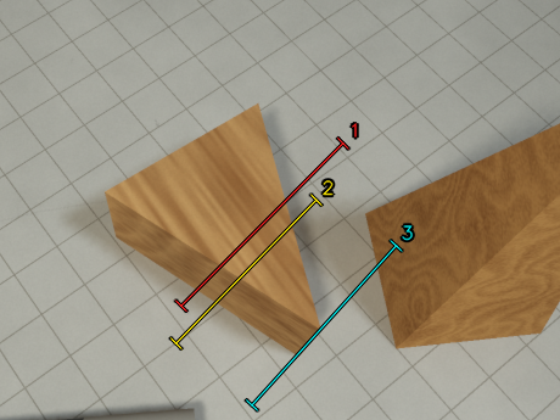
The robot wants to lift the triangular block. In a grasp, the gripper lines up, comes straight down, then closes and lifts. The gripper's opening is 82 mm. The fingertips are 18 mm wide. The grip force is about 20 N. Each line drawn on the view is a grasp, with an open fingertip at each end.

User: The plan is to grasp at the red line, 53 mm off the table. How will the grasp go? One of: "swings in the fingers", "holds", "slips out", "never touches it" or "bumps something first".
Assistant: never touches it
